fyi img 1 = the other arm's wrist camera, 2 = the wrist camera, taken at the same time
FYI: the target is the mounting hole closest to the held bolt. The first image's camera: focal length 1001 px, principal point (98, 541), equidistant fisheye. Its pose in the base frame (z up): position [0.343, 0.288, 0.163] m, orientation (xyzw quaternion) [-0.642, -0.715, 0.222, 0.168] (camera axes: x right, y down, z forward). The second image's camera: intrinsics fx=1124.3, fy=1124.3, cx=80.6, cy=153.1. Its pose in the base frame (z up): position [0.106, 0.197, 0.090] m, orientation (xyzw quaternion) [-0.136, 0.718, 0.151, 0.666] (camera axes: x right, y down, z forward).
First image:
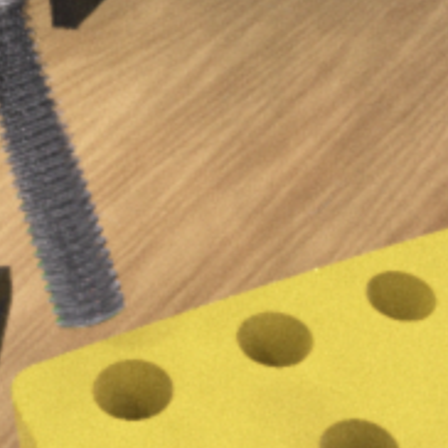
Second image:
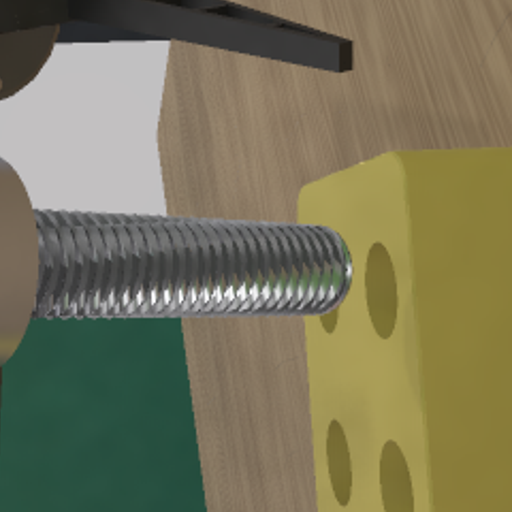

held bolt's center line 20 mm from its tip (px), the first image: (54, 198)
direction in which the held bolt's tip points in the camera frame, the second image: [0.81, 0.07, 0.58]
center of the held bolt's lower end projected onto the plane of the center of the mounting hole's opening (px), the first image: (95, 361)
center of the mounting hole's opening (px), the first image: (133, 389)
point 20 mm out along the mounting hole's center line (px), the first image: (130, 301)

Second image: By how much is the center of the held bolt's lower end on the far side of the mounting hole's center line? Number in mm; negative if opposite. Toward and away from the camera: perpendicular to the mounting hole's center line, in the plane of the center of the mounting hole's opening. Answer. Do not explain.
-8

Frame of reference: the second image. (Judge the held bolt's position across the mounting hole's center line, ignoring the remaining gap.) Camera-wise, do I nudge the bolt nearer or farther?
farther
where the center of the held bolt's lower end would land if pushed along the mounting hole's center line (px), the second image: (399, 266)
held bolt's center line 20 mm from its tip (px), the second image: (204, 267)
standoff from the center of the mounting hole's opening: 11 mm

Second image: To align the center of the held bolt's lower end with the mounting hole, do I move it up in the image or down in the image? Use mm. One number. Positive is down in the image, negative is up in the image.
3

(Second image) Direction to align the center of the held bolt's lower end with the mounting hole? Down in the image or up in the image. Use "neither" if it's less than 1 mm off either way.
down

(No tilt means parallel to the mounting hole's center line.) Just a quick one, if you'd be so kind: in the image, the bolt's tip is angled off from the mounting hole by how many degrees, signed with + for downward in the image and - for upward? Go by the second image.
+2°

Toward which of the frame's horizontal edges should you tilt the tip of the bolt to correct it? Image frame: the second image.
Toward the top edge
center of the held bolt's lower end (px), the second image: (319, 269)
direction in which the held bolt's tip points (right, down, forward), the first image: [0.29, 0.84, 0.46]

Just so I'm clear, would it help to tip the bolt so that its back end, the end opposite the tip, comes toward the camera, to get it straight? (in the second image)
No
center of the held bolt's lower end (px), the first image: (92, 316)
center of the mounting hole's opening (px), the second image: (380, 290)

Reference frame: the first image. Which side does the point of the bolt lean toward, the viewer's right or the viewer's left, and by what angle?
The viewer's right, 14°
